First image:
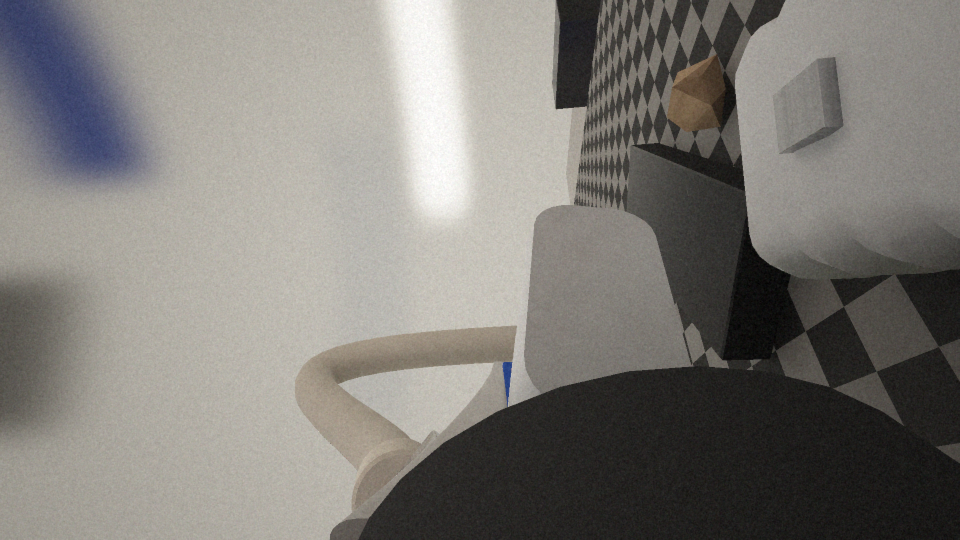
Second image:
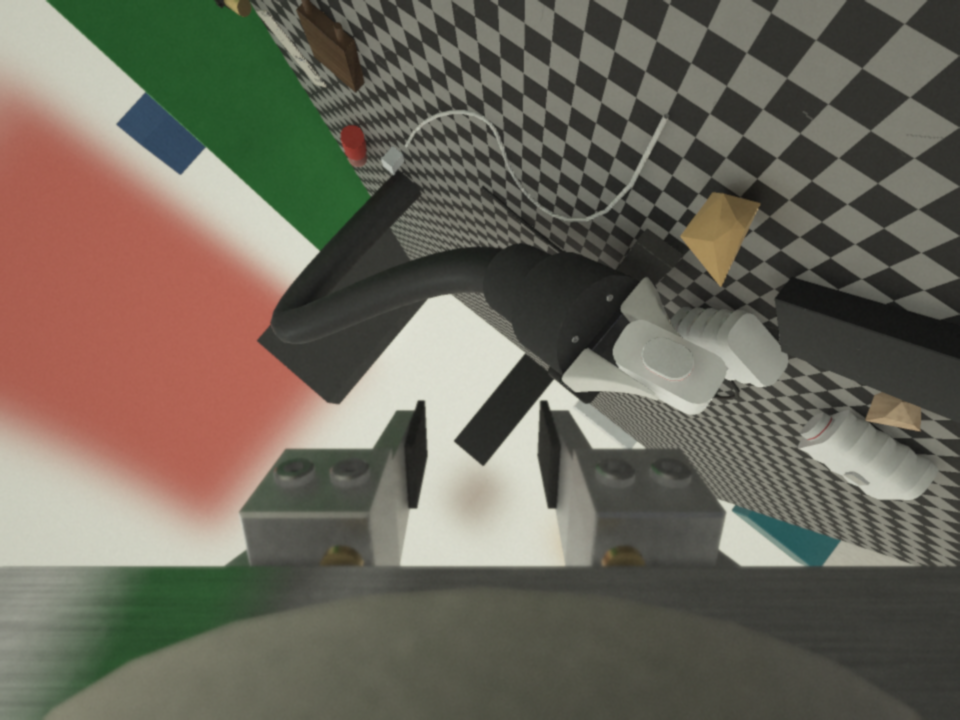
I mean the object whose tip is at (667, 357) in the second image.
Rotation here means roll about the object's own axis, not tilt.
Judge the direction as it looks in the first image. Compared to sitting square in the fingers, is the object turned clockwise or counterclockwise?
Clockwise
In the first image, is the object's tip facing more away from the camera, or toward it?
Away
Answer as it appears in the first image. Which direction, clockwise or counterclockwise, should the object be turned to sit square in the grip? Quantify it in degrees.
8° counterclockwise
